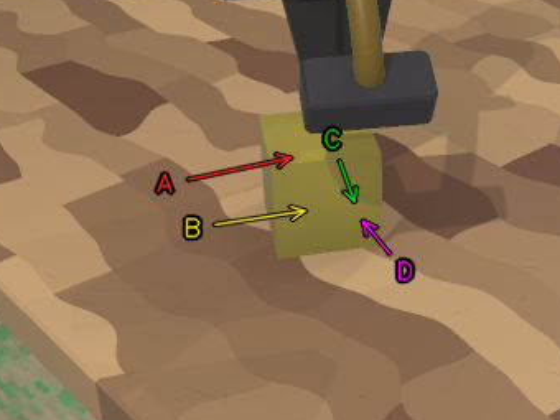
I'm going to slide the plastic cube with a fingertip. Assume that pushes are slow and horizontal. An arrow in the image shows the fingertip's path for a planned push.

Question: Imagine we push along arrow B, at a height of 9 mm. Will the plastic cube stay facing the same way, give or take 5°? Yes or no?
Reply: Yes
